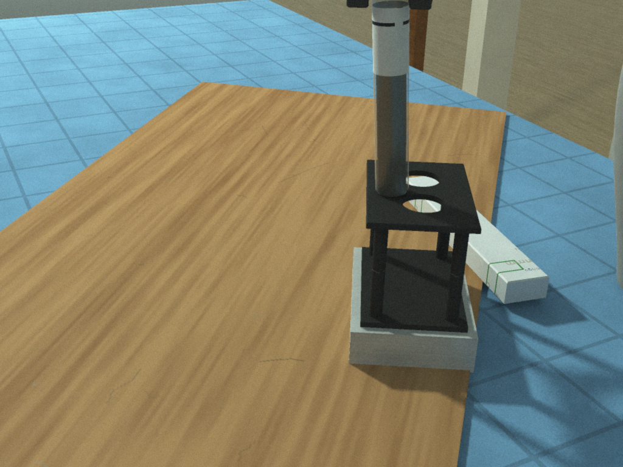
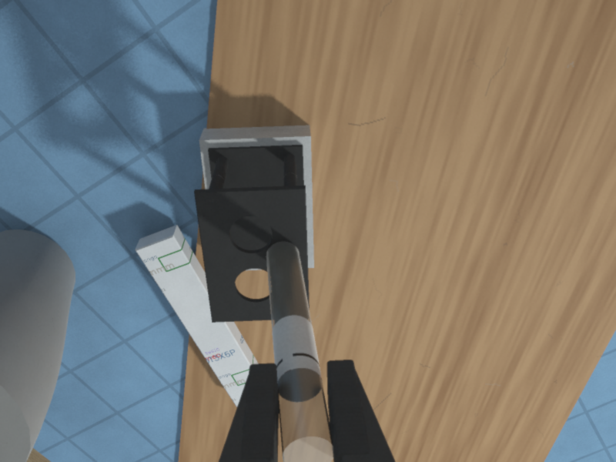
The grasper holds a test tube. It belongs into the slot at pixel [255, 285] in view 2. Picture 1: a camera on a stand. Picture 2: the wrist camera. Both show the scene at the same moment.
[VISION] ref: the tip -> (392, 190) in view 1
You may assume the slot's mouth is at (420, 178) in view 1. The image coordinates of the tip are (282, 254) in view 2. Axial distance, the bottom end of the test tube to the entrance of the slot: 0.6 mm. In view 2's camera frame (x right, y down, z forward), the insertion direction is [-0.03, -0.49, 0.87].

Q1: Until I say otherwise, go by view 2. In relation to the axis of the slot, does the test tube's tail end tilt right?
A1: yes
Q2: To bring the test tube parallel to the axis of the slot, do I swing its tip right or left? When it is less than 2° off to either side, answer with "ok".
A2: right
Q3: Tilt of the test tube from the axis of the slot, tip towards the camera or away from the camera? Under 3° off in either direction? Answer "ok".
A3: ok
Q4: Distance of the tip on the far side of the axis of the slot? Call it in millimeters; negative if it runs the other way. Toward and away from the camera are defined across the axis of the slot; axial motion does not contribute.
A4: -15.0
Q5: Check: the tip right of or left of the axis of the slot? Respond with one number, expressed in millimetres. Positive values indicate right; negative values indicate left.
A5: 9.6
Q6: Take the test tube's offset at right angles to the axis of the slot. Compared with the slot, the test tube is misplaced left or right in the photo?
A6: Right
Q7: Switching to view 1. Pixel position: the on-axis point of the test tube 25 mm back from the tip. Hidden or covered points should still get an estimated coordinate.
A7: (391, 126)
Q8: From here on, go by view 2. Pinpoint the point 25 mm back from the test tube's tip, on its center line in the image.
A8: (287, 293)
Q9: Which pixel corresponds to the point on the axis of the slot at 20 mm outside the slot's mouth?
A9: (252, 318)
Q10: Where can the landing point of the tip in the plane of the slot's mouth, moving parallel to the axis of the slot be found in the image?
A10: (282, 253)
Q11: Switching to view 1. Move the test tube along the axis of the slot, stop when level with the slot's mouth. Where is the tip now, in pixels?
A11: (391, 192)
